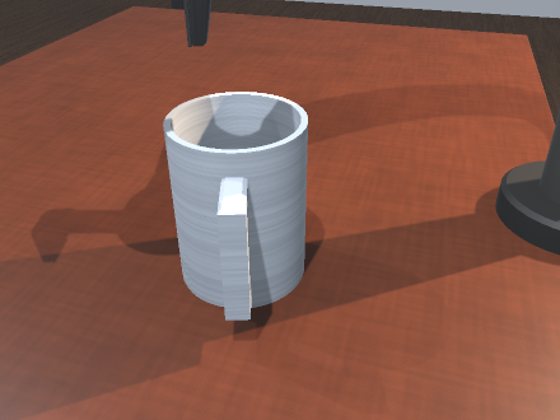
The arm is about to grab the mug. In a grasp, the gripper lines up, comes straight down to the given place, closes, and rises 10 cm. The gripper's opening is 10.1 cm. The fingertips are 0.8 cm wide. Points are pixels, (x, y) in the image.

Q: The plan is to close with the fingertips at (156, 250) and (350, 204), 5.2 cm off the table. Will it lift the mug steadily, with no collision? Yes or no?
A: Yes
